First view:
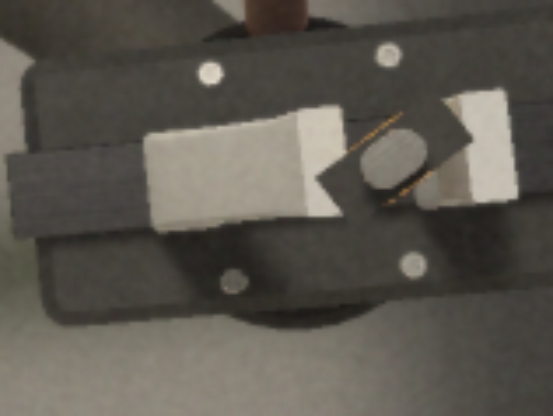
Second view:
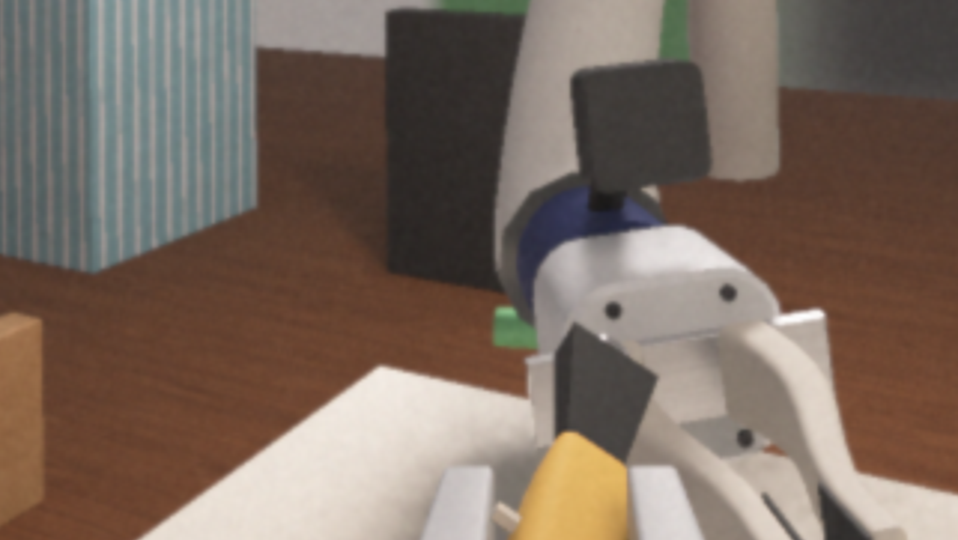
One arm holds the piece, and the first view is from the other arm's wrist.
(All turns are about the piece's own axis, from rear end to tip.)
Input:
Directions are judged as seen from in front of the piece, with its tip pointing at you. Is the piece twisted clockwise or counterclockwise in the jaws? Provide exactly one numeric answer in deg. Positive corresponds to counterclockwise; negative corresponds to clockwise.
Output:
31
